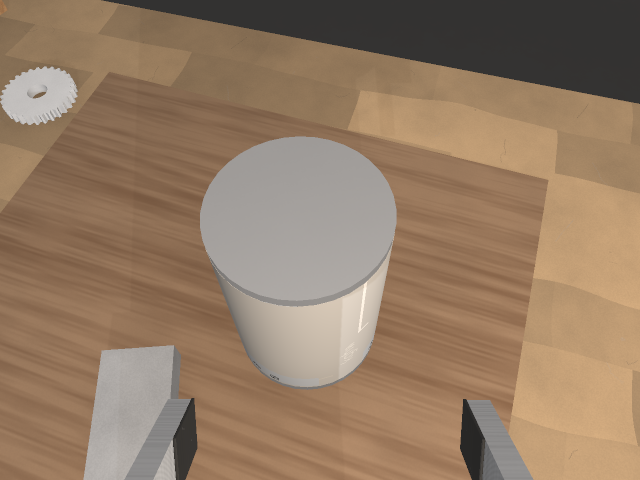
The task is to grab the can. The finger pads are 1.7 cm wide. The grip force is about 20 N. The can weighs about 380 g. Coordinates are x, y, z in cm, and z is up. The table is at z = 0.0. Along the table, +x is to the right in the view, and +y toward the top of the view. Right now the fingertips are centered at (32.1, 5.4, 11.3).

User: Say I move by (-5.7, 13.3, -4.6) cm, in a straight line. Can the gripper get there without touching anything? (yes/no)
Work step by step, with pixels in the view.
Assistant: Path of the gripper's tip: (328, 423) to (211, 168)
Height above the table: 11.3 cm to 6.6 cm
After 5.7 cm, a finger hits the can at (376, 275).
Answer: no

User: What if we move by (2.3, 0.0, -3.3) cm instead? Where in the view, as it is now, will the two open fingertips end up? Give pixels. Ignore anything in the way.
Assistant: (281, 443) and (508, 444)

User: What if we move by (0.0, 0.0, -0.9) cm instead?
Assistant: (202, 429) and (455, 430)
